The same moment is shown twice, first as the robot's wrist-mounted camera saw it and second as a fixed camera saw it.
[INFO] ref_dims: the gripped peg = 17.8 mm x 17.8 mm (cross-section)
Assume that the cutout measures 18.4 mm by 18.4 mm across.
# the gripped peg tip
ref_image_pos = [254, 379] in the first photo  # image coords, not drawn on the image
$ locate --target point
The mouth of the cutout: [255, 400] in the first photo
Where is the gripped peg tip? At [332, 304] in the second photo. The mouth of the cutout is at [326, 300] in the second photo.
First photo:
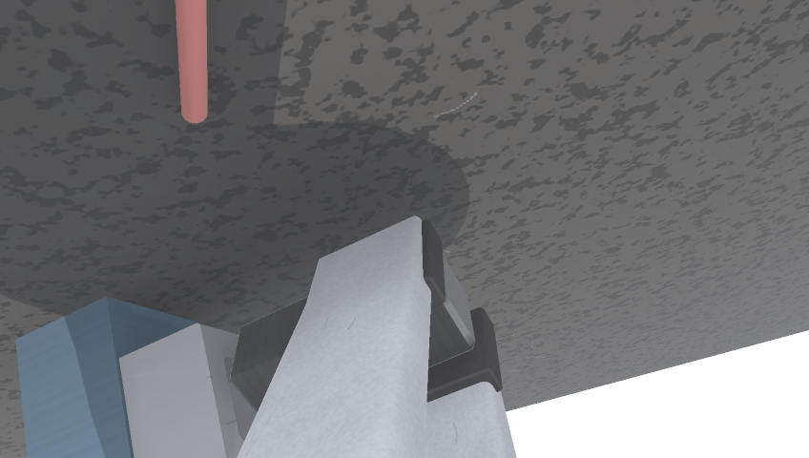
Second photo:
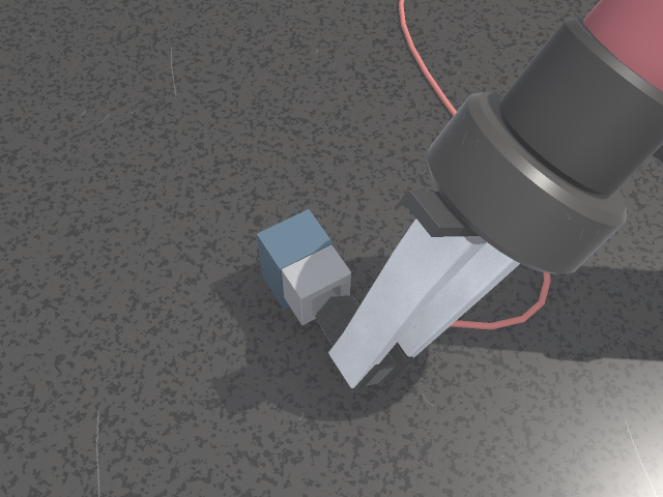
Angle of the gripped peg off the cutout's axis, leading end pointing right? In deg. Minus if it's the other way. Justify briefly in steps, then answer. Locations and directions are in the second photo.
Leading end at [332, 304]
30 mm back along its center line: [359, 348]
If it were straight, that would be at [361, 346]
The difference has a component of 2.6 px left
At about 1.87 px/mm, that's 2.6 / 1.87 = 1.4 mm
Its tail end leans asin(1.4 / 30) = 3° that way, so its leading end points right
=> 3
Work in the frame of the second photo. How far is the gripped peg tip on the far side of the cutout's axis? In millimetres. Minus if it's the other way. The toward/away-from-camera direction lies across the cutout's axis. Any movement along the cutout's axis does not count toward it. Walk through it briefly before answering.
The second photo: leading end at [332, 304], cutout at [326, 300]
The first photo: leading end at [254, 379], cutout at [255, 400]
Let g be the gap along the axis, d the offset away from the second photo's camera, and s the offset to the right in the second photo
s ≈ 1.6 mm
In the second photo it looks 4.0 mm out along the axis: 0.91 g + 0.41 d = 4.0
In the first photo it looks -4.2 mm across the axis (down is positive): -1.0 d - 0.01 s = -4.2
Solving: g = 2.5 mm, d = 4.2 mm
=> 4.2
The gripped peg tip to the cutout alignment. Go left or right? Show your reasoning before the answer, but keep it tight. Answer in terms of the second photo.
Leading end at [332, 304], cutout at [326, 300]
Gap along the axis ≈ 2.5 mm
Pushed straight in, it lands at [330, 300]
Its miss has a component of 3.0 px right
Scale that way ≈ 1.81 px/mm
Offset = 3.0 / 1.81 = 1.7 mm
=> Left
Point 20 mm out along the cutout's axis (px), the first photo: [333, 368]
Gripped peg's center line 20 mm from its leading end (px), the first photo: [334, 344]
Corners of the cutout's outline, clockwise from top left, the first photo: [222, 355], [268, 366], [286, 443], [240, 440]
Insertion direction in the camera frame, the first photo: [-0.88, 0.39, 0.26]
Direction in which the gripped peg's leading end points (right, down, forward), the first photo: [-0.89, 0.41, 0.21]
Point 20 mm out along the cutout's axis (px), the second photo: [345, 328]
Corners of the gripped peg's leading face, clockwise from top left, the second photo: [330, 296], [350, 294], [335, 311], [315, 313]
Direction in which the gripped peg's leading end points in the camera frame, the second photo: [-0.48, -0.76, 0.45]
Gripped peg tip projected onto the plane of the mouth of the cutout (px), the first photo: [245, 383]
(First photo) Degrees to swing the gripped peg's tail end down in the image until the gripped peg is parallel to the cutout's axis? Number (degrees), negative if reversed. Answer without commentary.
1
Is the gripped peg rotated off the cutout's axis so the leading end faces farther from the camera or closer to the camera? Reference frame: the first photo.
Closer
